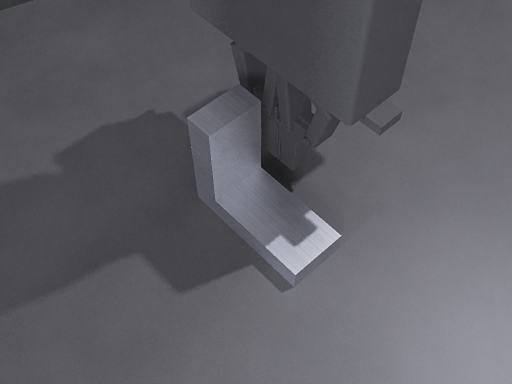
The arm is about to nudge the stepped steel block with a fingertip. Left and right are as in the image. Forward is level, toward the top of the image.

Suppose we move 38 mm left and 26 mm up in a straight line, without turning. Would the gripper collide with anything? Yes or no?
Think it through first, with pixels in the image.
Path of the gripper's tip: (283, 153) to (210, 121)
Height above the table: 4 mm to 30 mm
After 19 mm, a finger hits the stepped steel block at (248, 105).
Answer: Yes
